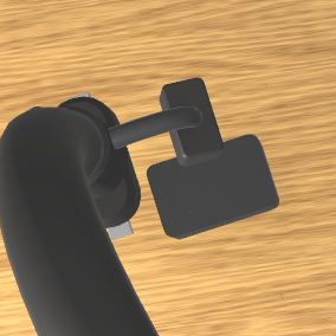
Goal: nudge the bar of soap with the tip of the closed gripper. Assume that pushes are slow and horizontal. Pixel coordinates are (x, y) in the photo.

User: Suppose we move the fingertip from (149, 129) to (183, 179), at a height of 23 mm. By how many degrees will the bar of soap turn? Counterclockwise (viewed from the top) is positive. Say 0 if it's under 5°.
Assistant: 17
